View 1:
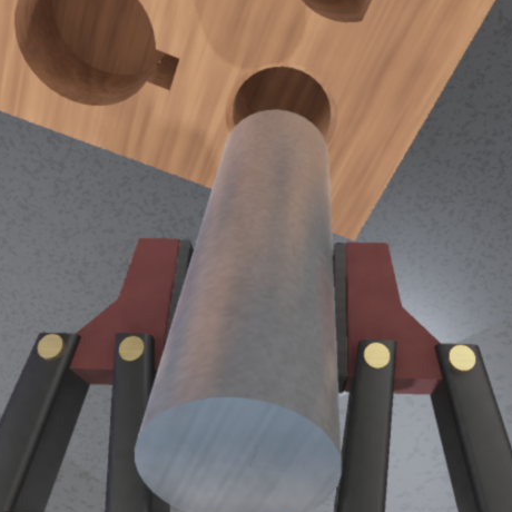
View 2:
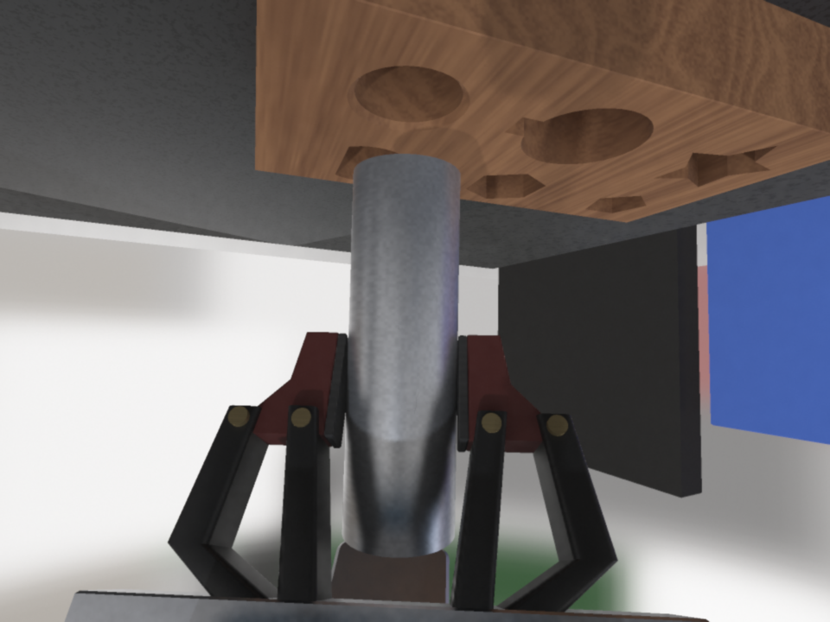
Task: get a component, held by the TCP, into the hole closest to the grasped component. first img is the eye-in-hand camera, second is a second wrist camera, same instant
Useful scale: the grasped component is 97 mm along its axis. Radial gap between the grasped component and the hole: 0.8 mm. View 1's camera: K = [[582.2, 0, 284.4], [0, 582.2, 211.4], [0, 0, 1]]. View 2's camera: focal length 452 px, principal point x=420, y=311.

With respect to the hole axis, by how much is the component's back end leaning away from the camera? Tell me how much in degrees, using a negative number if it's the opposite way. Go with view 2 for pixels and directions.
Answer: 0
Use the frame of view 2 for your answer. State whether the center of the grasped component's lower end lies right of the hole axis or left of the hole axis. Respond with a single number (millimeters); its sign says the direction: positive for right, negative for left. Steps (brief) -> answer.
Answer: Leading end at x=407, y=175, hole at x=408, y=102
Gap along the axis ≈ 22.8 mm
Pushed straight in, it lands at x=409, y=97
Its miss has a component of 0.2 px right
Scale that way ≈ 3.49 px/mm
Offset = 0.2 / 3.49 = 0.1 mm
So: 0.1
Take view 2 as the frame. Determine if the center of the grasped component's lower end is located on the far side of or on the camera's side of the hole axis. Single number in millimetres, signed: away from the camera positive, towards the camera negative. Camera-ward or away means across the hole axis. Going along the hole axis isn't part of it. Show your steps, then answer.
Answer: View 2: leading end at x=407, y=175, hole at x=408, y=102
View 1: leading end at x=276, y=158, hole at x=281, y=117
Let g be the gap along the axis, d the offset away from view 2's camera, and s the offset to the right in view 2
s ≈ 0.0 mm
In view 2 it looks 18.6 mm out along the axis: 0.88 g + 0.48 d = 18.6
In view 1 it looks 11.8 mm out along the axis: 0.4 g - 0.92 d + 0.05 s = 11.8
Solving: g = 22.7 mm, d = -2.9 mm
So: -2.9
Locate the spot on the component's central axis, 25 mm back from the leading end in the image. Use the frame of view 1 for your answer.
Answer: x=270, y=205
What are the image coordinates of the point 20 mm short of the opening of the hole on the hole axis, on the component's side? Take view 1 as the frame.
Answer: x=277, y=145
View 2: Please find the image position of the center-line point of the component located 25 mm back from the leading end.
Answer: x=405, y=264
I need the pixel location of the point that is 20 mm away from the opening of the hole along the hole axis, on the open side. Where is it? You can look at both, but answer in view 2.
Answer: x=407, y=170
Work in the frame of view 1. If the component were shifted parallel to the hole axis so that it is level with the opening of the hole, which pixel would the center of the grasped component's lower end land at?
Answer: x=280, y=125
